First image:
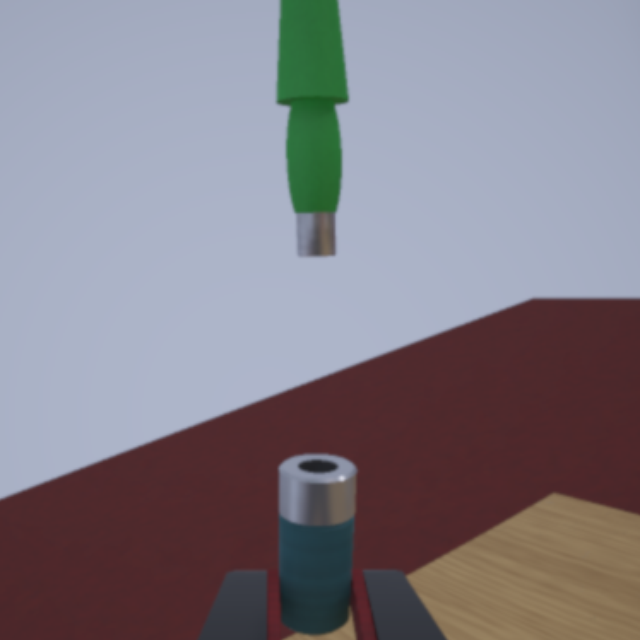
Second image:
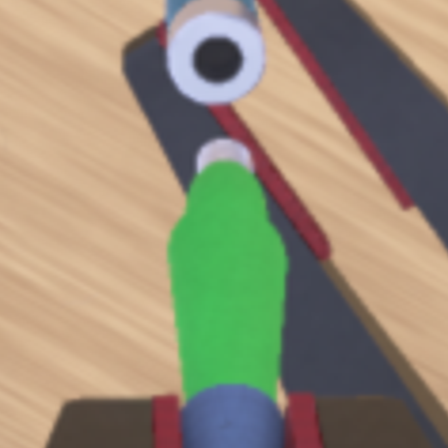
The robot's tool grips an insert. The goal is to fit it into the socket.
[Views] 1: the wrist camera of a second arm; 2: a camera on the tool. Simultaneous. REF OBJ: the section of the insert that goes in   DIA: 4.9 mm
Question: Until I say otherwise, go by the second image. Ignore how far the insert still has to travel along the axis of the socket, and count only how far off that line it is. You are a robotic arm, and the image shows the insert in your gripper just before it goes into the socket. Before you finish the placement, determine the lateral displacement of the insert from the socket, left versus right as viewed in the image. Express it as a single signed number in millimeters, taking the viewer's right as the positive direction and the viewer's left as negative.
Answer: -0.7 mm
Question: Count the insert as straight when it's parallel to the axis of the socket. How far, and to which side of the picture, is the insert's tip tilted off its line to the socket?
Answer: 2° to the right
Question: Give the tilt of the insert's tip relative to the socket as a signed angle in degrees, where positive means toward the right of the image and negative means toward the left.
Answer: +2°
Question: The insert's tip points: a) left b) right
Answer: b
